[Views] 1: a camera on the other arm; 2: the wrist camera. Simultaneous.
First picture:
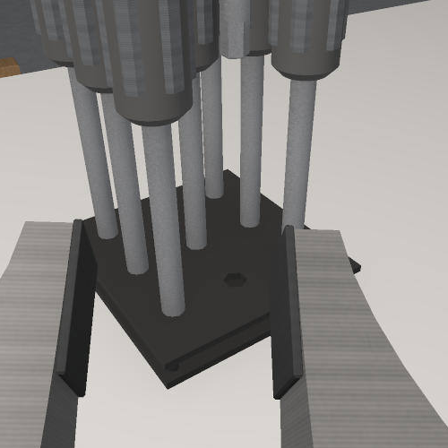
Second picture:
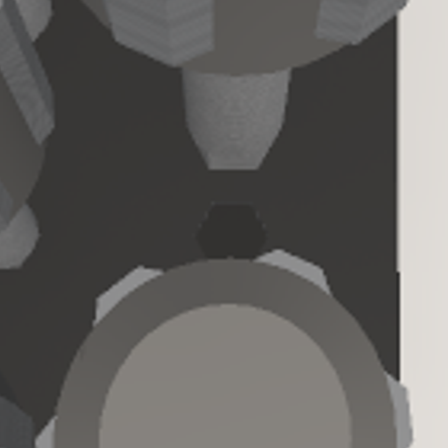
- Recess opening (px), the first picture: [235, 279]
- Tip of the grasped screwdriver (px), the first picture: [234, 55]
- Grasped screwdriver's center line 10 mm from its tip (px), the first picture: [234, 19]
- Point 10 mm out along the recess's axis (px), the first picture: [235, 259]
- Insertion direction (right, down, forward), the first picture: [0.02, 0.80, 0.61]
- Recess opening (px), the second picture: [231, 235]
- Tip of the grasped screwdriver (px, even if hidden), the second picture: [234, 127]
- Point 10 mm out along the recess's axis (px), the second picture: [231, 225]
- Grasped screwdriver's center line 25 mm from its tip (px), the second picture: [235, 77]
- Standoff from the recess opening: 85 mm
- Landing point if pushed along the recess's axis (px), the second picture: [231, 234]
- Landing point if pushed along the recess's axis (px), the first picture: [235, 279]
